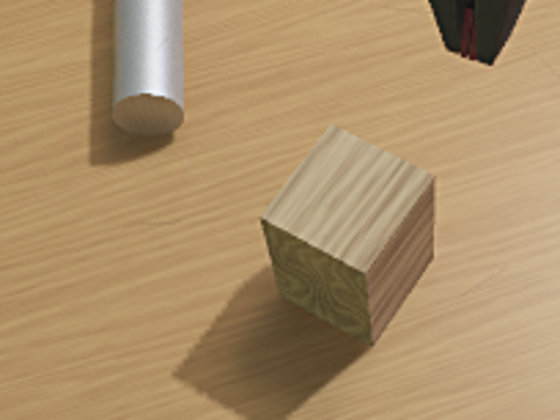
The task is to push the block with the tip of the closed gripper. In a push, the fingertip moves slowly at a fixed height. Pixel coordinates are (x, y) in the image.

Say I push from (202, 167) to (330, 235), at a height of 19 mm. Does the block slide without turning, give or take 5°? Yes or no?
Yes
